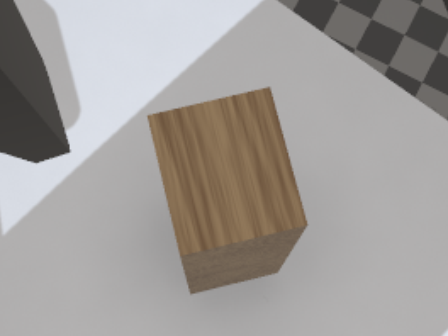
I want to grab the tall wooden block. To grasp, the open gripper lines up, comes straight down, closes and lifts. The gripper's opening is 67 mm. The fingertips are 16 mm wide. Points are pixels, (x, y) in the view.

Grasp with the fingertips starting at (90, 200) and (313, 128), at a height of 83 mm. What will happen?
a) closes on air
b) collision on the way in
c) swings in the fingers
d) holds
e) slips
d
